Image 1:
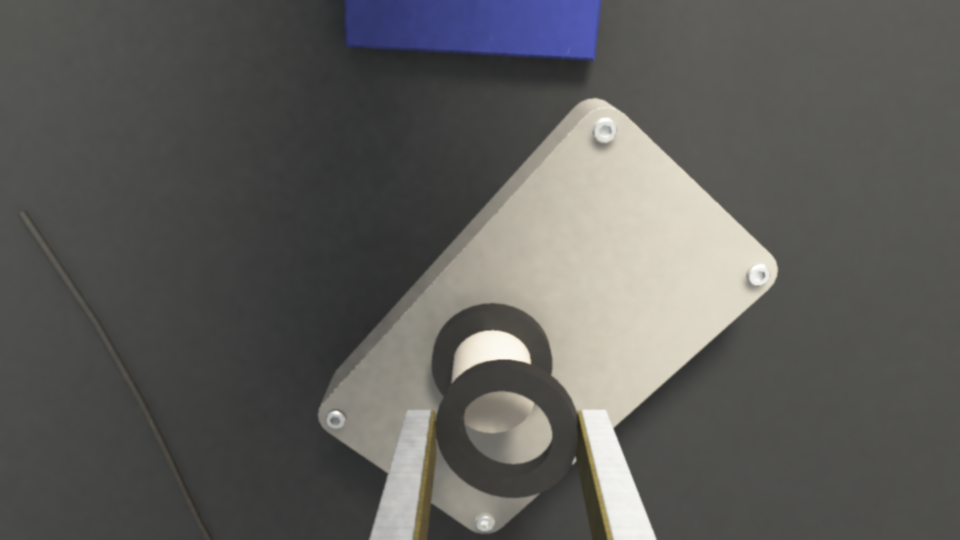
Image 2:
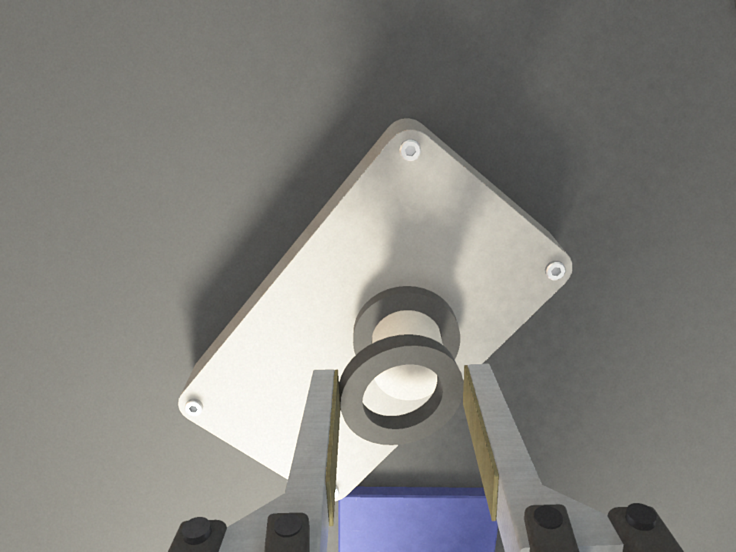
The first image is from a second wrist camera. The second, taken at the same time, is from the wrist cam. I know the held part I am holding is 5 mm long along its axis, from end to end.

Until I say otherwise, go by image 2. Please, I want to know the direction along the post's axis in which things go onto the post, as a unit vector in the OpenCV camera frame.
[0.00, -0.40, 0.92]

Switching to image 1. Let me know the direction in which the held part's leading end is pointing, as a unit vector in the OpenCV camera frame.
[0.18, -0.26, 0.95]

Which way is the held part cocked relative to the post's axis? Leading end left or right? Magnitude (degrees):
10 deg right

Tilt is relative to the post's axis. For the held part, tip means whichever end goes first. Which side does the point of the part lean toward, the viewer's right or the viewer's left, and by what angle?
The viewer's right, 10°

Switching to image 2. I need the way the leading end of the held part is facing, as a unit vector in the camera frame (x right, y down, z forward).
[-0.19, -0.48, 0.86]

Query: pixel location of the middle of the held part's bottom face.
[398, 384]

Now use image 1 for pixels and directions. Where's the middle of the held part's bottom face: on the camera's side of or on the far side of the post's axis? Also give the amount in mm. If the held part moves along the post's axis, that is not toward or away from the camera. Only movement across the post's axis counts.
1.3 mm to the far side

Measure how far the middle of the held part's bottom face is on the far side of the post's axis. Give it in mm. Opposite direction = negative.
+1.3

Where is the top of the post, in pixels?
[492, 397]

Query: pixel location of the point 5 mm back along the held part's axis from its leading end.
[505, 434]

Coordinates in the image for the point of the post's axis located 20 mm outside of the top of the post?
[493, 450]

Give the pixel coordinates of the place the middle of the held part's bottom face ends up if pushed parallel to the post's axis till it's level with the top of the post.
[507, 401]

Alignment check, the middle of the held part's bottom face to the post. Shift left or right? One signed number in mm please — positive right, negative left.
-3.4

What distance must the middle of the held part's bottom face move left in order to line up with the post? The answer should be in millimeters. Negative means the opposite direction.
+3.4

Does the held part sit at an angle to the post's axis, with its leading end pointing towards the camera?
no

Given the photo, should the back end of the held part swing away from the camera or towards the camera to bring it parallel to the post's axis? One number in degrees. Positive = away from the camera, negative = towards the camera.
+6

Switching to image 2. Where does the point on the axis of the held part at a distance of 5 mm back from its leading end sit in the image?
[403, 397]

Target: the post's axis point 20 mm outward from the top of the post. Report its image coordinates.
[415, 415]

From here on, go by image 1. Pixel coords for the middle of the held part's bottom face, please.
[508, 423]

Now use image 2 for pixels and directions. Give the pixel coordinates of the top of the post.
[410, 369]

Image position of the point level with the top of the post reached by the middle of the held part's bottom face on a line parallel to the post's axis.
[396, 366]

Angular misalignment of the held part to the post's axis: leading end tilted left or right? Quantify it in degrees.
10 deg left

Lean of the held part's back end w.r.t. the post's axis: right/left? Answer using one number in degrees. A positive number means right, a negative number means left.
+10
